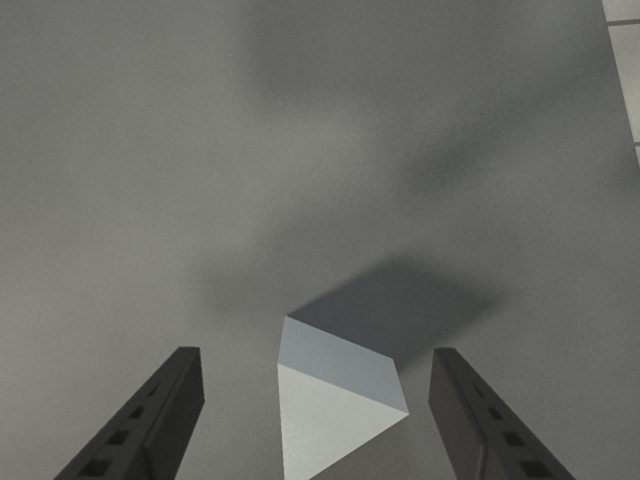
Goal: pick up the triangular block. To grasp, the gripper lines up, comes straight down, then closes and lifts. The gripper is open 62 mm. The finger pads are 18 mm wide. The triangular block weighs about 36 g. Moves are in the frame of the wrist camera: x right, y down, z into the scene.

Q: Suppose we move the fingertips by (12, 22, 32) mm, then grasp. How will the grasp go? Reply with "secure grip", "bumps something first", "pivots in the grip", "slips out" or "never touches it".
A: secure grip

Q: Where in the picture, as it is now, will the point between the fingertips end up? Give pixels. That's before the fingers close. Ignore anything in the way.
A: (352, 406)

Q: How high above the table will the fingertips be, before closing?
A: 28 mm

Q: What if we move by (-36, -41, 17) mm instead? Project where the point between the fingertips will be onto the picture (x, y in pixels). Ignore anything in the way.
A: (202, 225)
